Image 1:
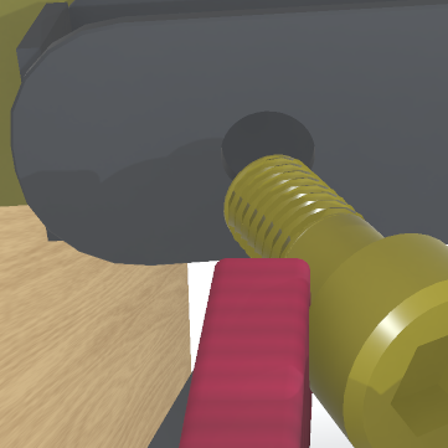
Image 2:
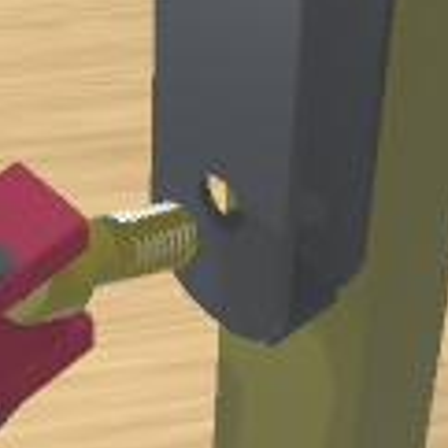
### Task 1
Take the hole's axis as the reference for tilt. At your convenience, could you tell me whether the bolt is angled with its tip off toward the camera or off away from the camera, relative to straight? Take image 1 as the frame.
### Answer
Away
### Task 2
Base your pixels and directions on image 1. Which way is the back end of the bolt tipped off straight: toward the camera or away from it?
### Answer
The back end is tipped toward the camera.
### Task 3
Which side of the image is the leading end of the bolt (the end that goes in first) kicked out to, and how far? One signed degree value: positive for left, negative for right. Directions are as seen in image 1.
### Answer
25°
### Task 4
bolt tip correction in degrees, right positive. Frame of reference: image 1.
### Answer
25
